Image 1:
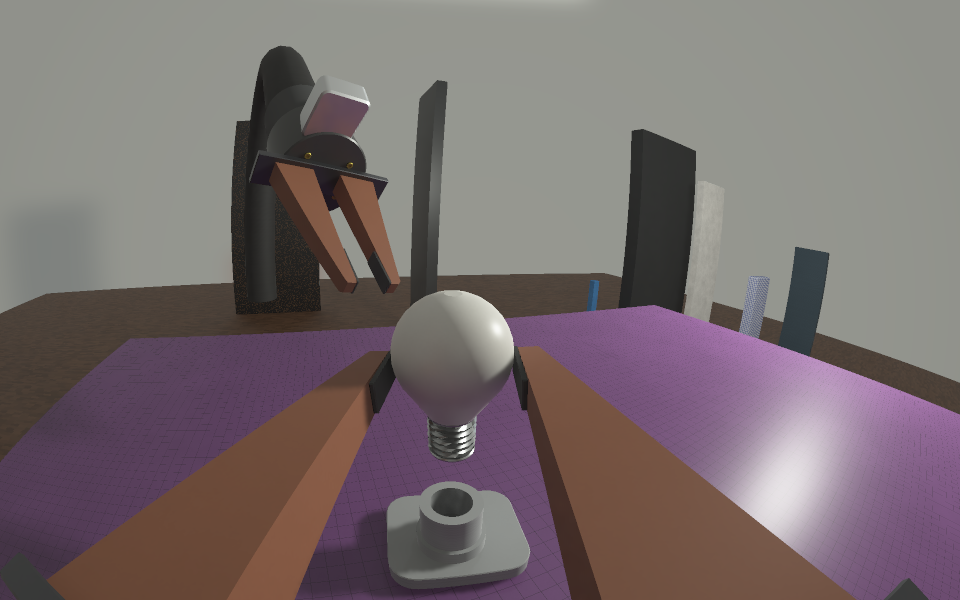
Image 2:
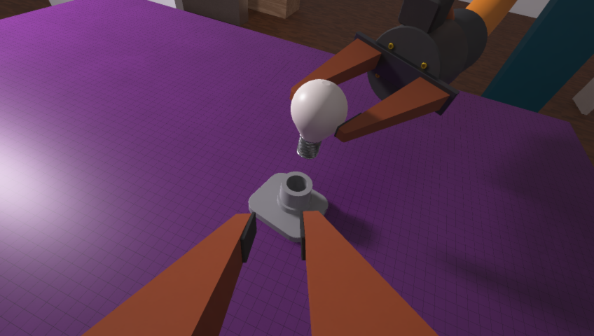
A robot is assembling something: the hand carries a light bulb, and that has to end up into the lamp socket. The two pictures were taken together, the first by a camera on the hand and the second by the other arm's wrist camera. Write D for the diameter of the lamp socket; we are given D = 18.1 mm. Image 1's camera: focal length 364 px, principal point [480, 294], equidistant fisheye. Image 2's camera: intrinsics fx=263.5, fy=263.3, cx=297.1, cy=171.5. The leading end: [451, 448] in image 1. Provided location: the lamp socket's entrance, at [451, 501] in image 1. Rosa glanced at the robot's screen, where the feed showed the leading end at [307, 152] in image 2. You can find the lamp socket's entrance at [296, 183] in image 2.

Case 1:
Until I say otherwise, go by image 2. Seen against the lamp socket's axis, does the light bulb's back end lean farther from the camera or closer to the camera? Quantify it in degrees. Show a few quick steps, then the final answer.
Leading end at [307, 152]
50 mm back along its center line: [323, 94]
If it were straight, that would be at [317, 95]
The difference has a component of 2.6 px farther from the camera
At about 0.85 px/mm, that's 2.6 / 0.85 = 3.1 mm
Its back end leans asin(3.1 / 50) = 4° that way, so its leading end points closer to the camera
Final answer: 4° farther

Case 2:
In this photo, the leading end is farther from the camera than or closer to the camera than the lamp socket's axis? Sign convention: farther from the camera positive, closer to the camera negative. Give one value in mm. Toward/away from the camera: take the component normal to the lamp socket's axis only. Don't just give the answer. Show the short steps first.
Image 2: leading end at [307, 152], lamp socket at [296, 183]
Image 1: leading end at [451, 448], lamp socket at [451, 501]
Let g be the gap along the axis, d the offset away from image 2's camera, and s the offset to the right in image 2
s ≈ 3.6 mm
In image 2 it looks 24.9 mm out along the axis: 0.64 g + 0.77 d - 0.01 s = 24.9
In image 1 it looks 19.7 mm out along the axis: 0.71 g - 0.58 d - 0.41 s = 19.7
Solving: g = 33.5 mm, d = 4.5 mm
Final answer: 4.5

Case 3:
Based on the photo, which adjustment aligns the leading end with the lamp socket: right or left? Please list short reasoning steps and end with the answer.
Leading end at [307, 152], lamp socket at [296, 183]
Gap along the axis ≈ 33.6 mm
Pushed straight in, it lands at [301, 180]
Its miss has a component of 4.1 px right
Scale that way ≈ 1.16 px/mm
Offset = 4.1 / 1.16 = 3.5 mm
Final answer: Left

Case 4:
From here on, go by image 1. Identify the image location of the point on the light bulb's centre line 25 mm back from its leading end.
[451, 390]

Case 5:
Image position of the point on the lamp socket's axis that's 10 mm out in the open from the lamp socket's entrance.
[451, 485]

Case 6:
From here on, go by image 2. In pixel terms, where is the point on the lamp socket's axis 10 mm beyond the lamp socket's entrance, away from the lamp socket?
[298, 175]

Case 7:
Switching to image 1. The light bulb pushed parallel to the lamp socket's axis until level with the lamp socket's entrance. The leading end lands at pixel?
[450, 511]
